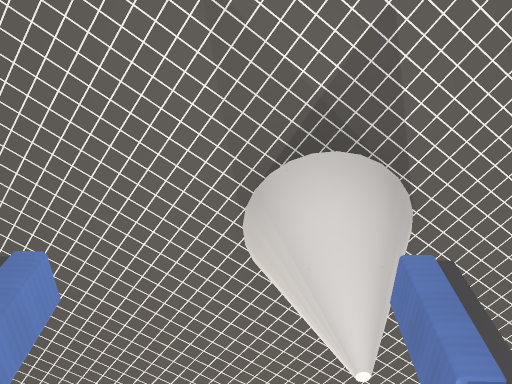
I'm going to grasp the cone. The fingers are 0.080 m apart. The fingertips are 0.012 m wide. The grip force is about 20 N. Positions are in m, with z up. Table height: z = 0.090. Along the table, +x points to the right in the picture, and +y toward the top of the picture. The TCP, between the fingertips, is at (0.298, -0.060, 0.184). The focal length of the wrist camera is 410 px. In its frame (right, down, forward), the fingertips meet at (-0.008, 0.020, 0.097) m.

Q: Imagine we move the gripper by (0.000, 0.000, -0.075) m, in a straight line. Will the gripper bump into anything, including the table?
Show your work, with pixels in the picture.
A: Path of the gripper's tip: (223, 278) to (239, 152)
Height above the table: 0.094 m to 0.020 m
Nothing is in the way.
Answer: No
